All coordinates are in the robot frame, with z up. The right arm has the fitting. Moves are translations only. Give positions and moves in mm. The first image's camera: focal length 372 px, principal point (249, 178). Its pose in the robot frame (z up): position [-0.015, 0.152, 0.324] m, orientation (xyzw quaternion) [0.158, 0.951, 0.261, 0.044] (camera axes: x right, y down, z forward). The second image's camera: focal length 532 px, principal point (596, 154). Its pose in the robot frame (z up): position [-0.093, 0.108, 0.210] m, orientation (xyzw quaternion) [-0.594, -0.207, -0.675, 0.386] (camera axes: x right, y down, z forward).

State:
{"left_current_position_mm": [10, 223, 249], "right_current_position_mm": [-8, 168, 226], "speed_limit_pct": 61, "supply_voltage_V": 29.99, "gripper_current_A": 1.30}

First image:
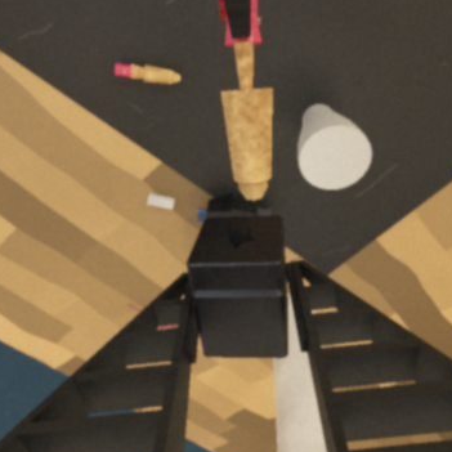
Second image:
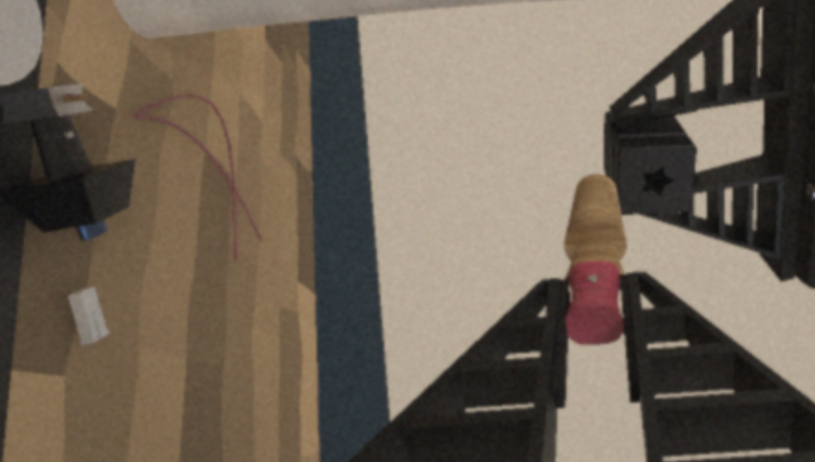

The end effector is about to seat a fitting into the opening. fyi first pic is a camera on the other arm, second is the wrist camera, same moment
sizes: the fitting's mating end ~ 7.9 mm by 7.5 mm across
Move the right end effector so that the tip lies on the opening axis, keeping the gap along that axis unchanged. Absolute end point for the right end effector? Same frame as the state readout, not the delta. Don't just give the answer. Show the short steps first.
Now at [-8, 168, 226]
Move by [3, -3, 17]
x: -8 + 3 = -5
y: 168 - 3 = 165
z: 226 + 17 = 243
Answer: [-5, 165, 243]
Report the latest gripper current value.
1.30 A
